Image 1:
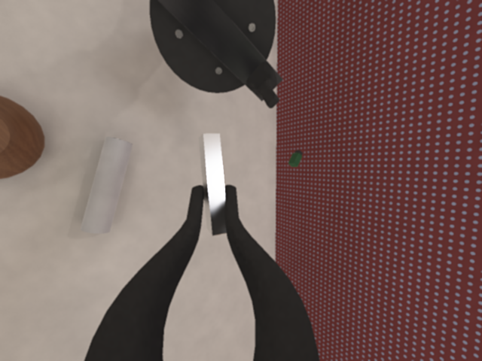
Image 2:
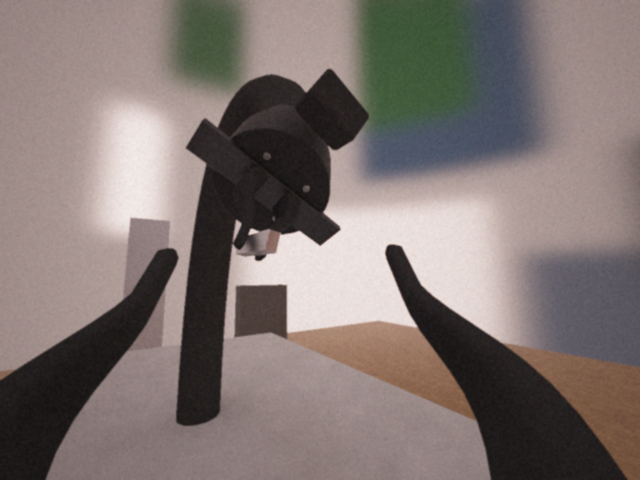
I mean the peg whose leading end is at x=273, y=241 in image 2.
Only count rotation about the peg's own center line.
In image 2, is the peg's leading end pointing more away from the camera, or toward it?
Toward

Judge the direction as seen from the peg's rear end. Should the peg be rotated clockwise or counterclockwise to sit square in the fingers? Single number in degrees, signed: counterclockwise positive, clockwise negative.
17
